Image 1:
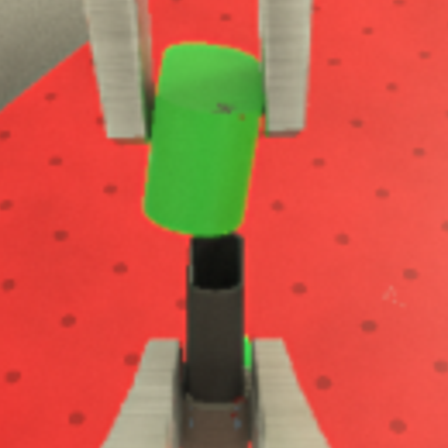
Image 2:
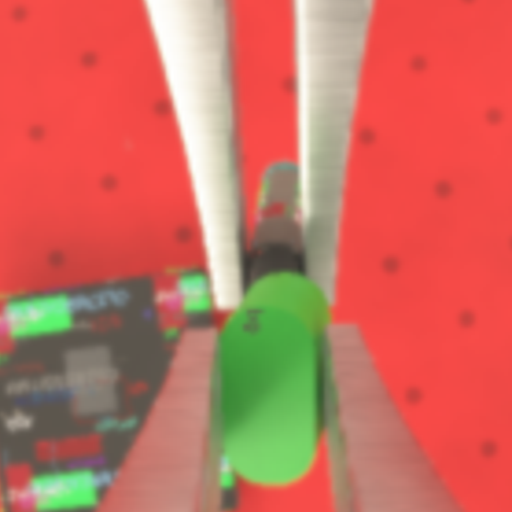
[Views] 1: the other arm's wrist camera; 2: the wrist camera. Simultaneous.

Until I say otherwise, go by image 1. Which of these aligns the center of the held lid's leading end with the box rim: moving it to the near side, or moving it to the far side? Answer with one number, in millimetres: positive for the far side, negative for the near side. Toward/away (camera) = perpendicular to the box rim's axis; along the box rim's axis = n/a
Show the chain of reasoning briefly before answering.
Image 1: leading end at (194, 190), box rim at (216, 259)
Image 2: leading end at (287, 357), box rim at (272, 343)
Let g be the gap along the axis, d the offset away from image 1's camera, and s the offset to the right in image 1
s ≈ -3.1 mm
In image 1 it looks 10.4 mm out along the axis: 0.9 g + 0.44 d = 10.4
In image 2 it looks 2.1 mm out along the axis: 0.38 g + 0.91 d + 0.13 s = 2.1
Solving: g = 12.8 mm, d = -2.6 mm
=> 2.6
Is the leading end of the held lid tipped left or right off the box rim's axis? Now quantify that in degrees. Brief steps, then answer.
Leading end at (194, 190)
10 mm back along its center line: (203, 129)
If it were straight, that would be at (194, 127)
The difference has a component of 9.6 px right
At about 6.94 px/mm, that's 9.6 / 6.94 = 1.4 mm
Its tail end leans asin(1.4 / 10) = 8° that way, so its leading end points left
=> Left, 8°
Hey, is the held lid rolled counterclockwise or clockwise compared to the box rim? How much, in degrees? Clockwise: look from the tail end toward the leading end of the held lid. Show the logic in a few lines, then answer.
Across its leading end, its midline runs from (146, 184) to (243, 196)
Matched to the box rim, that would run from (146, 184) to (243, 196)
So it's rolled about 0°
=> 0°
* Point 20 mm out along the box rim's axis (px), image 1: (215, 139)
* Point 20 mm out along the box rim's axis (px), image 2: (268, 390)
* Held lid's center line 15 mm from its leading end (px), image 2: (271, 390)
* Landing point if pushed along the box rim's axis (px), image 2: (289, 328)
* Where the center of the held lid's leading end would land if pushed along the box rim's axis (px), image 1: (195, 267)
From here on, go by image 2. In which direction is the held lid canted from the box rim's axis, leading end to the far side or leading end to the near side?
Far side
